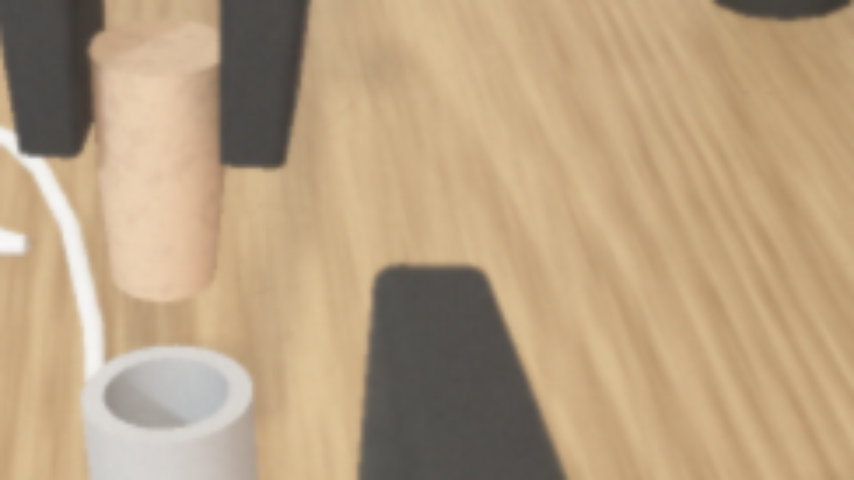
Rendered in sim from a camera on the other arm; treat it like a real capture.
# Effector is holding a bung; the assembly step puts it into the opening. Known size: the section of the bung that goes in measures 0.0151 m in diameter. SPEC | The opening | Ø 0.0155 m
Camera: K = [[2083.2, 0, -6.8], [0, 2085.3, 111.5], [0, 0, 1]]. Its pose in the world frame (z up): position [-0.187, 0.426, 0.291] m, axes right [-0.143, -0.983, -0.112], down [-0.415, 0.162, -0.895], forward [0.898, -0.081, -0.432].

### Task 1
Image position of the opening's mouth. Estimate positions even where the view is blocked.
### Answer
(166, 392)

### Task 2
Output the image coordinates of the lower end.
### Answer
(163, 273)

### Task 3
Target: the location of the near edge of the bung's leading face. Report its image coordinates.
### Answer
(166, 300)

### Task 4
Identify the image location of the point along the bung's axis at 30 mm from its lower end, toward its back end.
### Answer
(158, 47)

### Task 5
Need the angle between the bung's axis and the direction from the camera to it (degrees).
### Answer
59°

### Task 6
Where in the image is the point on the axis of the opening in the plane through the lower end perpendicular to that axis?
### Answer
(156, 289)

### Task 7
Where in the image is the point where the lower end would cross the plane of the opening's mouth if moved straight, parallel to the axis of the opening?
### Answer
(172, 376)

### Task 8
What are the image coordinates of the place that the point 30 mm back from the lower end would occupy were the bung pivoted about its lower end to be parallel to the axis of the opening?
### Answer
(143, 47)

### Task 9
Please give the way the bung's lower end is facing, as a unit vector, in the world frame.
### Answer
[0.02, 0.06, -1.00]

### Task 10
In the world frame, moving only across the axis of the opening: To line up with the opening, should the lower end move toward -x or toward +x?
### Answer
-x

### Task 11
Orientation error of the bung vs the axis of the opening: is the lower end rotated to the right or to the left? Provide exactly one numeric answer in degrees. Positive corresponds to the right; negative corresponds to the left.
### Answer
-3

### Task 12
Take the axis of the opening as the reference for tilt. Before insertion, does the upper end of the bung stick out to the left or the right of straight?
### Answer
right

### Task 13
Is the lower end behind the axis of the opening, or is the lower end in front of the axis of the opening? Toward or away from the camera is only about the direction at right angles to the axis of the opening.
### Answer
behind

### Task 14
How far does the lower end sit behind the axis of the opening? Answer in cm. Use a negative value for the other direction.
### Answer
+0.3

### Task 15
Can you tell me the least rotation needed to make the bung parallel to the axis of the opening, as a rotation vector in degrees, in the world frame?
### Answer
[-3, 1, 0]
